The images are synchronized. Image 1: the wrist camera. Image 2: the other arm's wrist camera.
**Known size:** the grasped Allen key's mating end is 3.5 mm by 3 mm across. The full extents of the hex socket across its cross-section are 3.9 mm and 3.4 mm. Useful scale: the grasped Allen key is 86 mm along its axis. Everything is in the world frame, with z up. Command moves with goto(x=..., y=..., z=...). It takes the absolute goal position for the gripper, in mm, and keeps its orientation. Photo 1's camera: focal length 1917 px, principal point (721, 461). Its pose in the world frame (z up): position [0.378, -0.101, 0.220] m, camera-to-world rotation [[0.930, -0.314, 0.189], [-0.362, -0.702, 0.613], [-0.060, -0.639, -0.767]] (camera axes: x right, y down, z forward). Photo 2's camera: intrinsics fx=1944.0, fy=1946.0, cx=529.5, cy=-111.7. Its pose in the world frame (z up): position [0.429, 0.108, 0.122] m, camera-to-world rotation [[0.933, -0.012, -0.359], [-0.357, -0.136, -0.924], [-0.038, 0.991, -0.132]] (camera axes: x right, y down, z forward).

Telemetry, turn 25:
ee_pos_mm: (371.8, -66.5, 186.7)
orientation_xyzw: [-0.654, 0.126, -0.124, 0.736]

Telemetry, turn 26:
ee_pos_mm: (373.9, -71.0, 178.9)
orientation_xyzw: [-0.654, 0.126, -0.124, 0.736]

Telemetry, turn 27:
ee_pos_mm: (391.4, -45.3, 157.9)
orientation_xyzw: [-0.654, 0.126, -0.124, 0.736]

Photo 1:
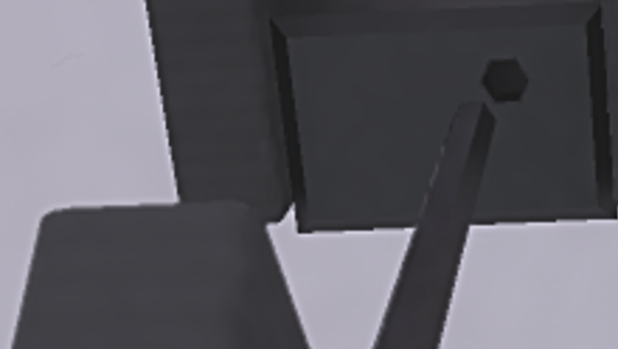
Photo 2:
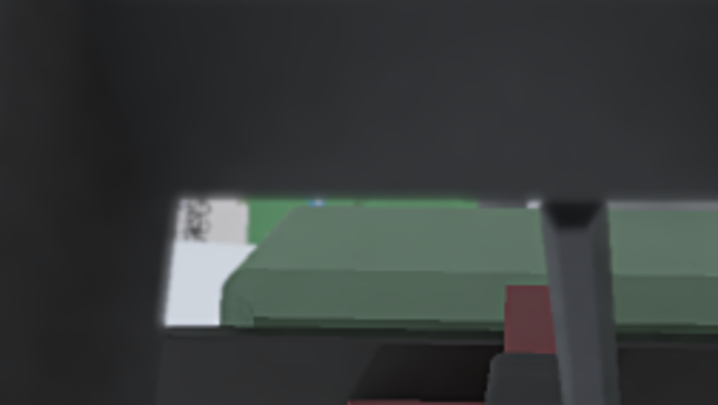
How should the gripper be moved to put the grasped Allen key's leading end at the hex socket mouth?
goto(x=396.1, y=-35.4, z=152.7)
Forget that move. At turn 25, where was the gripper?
(371.8, -66.5, 186.7)
